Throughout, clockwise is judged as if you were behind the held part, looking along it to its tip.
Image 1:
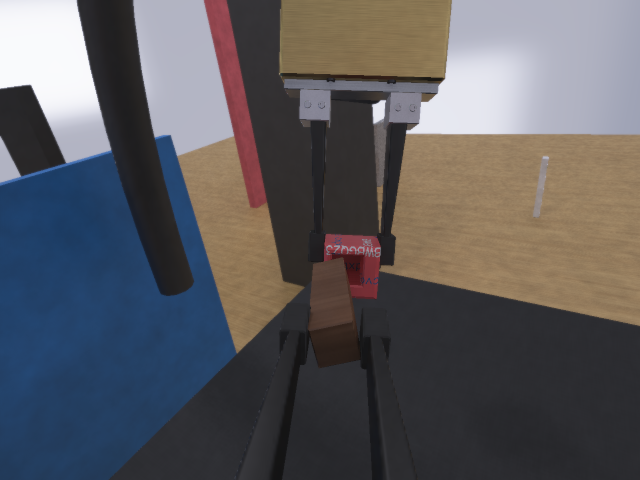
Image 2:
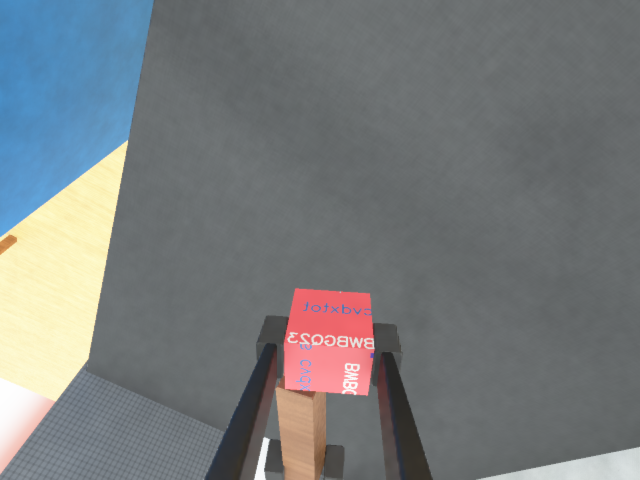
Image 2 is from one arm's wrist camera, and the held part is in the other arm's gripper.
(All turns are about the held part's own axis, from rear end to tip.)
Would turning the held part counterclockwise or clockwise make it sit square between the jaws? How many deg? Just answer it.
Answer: clockwise, 16°
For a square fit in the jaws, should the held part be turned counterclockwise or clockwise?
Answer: clockwise
